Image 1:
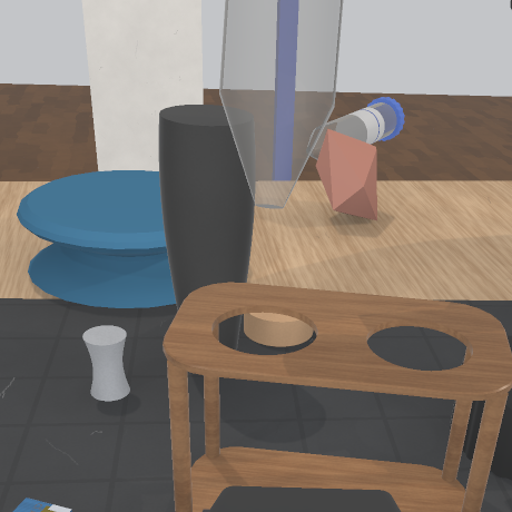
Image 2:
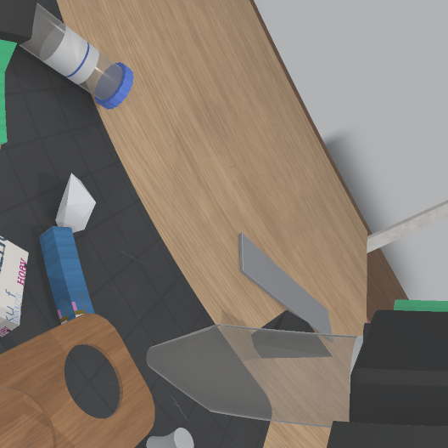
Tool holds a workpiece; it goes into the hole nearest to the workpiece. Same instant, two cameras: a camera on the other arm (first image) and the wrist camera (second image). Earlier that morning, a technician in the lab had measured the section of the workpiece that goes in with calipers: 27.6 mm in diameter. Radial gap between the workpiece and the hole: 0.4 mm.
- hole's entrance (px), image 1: (264, 328)
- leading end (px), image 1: (269, 206)
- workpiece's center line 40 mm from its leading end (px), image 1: (282, 34)
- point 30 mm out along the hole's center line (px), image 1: (267, 220)
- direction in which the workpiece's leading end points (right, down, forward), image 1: [-0.08, 0.99, 0.12]
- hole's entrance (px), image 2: (94, 380)
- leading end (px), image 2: (151, 357)
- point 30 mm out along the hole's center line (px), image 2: (145, 359)
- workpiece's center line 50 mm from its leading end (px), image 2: (294, 377)
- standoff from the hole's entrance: 33.6 mm
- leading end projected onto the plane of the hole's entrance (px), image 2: (94, 380)
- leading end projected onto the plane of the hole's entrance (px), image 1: (265, 329)
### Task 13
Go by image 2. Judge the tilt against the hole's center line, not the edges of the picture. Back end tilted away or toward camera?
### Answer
away
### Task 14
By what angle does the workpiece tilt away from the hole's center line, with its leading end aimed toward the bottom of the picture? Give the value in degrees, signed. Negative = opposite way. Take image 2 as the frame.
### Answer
-25.8
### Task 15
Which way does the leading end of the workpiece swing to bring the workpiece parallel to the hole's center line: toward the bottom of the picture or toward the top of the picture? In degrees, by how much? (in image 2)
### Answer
down, 25.8°
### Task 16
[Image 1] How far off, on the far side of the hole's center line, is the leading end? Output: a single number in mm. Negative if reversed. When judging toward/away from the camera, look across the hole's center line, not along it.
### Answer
-0.1
